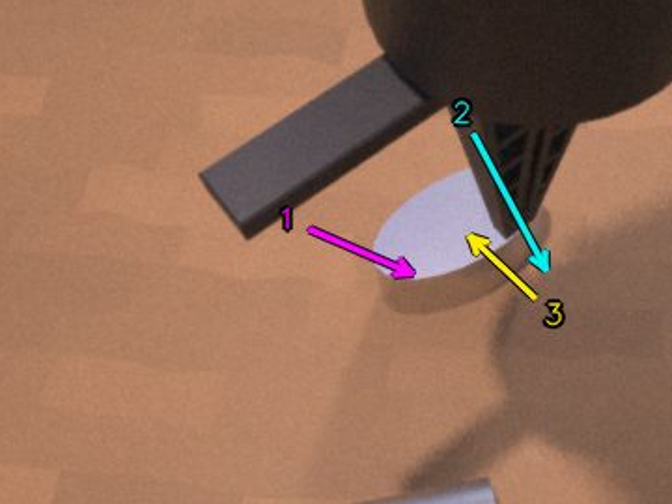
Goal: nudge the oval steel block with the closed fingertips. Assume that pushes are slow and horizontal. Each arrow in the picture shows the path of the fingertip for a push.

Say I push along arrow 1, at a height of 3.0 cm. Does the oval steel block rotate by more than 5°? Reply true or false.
true
